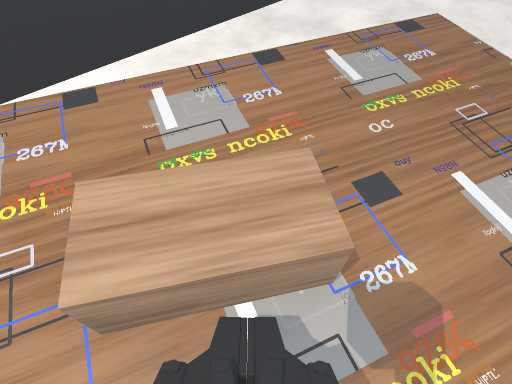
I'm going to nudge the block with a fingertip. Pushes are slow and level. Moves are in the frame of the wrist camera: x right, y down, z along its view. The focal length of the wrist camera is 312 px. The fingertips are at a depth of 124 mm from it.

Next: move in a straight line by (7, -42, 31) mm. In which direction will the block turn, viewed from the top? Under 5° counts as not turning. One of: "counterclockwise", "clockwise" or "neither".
counterclockwise

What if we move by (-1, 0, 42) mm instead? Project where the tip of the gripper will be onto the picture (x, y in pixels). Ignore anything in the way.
(247, 302)

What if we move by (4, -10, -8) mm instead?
(258, 321)

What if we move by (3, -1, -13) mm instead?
(255, 355)

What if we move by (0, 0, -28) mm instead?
(244, 382)

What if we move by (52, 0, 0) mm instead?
(377, 339)
